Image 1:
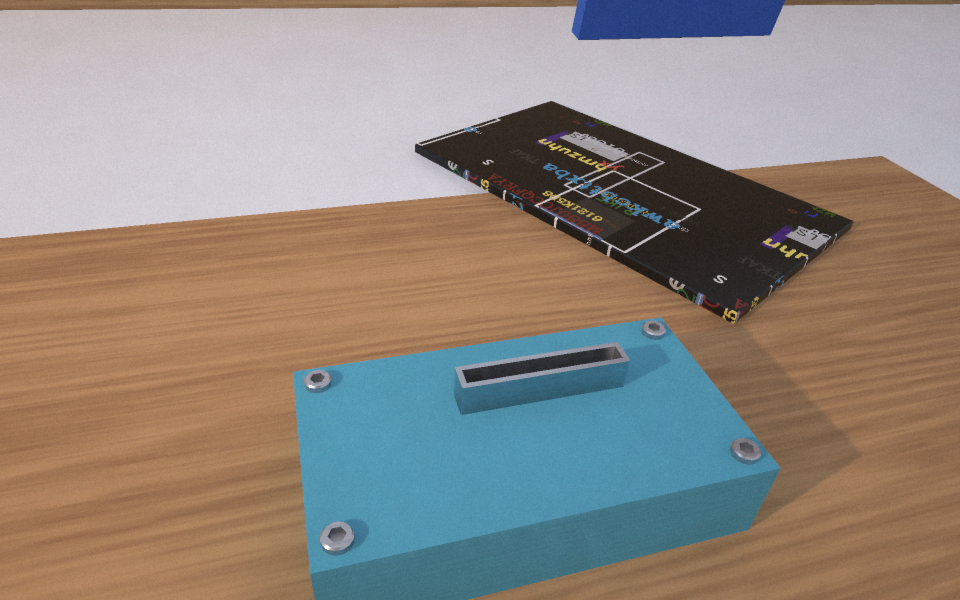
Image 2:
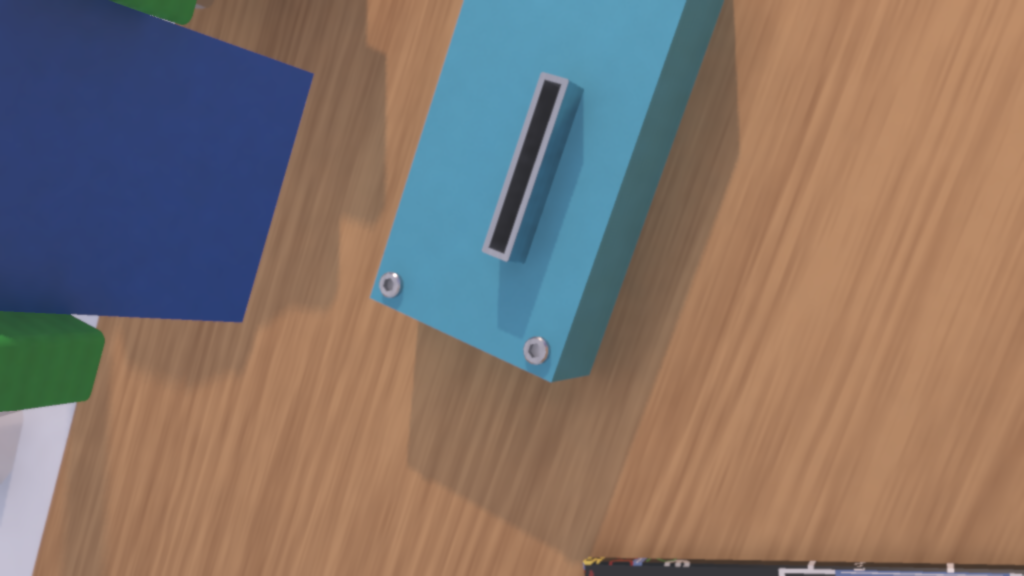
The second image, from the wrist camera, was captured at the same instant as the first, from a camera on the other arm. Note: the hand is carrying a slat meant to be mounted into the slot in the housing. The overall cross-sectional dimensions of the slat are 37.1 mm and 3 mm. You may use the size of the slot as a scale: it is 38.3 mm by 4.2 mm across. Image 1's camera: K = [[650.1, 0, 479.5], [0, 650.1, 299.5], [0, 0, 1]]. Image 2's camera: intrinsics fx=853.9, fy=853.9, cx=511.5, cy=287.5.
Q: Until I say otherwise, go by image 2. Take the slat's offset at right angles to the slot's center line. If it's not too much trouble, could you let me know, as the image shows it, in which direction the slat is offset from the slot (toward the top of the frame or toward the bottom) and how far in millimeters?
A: Toward the bottom of the frame, 15.4 mm
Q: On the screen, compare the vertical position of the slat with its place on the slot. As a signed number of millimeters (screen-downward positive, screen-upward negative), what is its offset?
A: +15.4 mm
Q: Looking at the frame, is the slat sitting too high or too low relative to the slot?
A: Too low
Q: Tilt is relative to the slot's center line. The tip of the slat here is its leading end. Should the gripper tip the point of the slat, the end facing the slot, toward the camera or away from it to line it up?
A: Away from it
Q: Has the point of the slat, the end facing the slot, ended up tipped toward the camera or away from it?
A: Toward the camera
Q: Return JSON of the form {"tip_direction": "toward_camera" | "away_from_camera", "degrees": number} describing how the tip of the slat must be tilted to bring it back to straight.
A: {"tip_direction": "away_from_camera", "degrees": 9.3}
